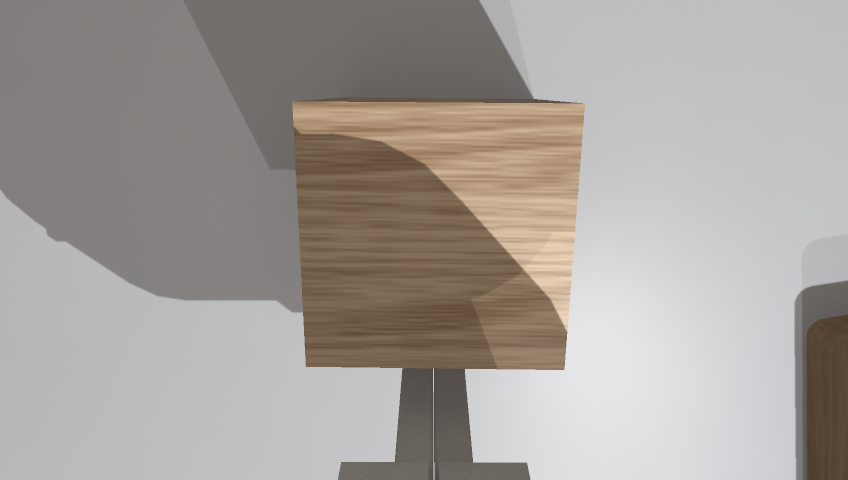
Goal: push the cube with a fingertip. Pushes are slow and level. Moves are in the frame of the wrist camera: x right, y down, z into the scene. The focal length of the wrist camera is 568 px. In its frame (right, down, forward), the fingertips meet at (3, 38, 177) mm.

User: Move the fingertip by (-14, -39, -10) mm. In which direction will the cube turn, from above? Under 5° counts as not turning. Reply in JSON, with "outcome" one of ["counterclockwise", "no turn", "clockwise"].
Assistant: {"outcome": "clockwise"}

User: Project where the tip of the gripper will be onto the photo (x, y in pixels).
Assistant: (387, 235)

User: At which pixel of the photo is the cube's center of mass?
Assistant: (435, 214)
